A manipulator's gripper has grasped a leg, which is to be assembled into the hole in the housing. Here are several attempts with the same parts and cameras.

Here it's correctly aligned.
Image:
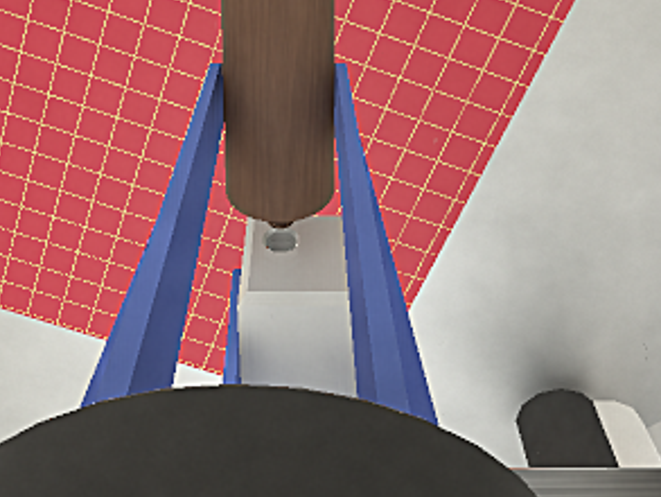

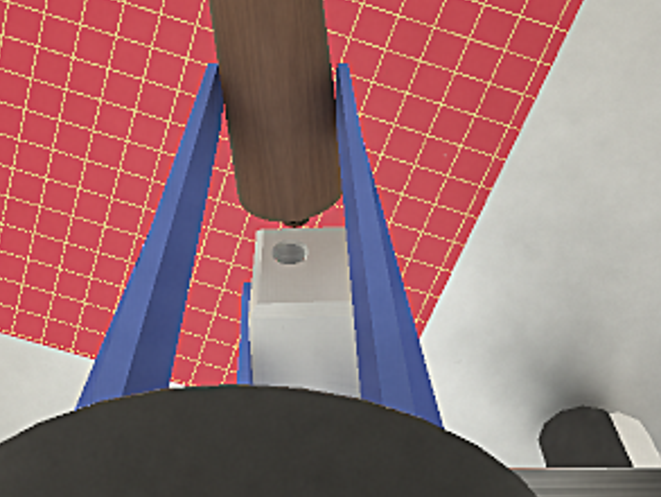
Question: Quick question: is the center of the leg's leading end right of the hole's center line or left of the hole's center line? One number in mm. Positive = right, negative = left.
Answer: 2
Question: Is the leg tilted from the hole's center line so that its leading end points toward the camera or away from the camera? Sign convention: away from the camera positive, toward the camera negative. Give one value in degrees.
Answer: 2
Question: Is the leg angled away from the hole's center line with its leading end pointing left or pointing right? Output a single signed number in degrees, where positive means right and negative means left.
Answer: 4
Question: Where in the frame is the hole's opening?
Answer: (290, 251)
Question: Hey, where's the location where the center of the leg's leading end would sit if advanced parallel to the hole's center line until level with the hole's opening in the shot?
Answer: (297, 251)
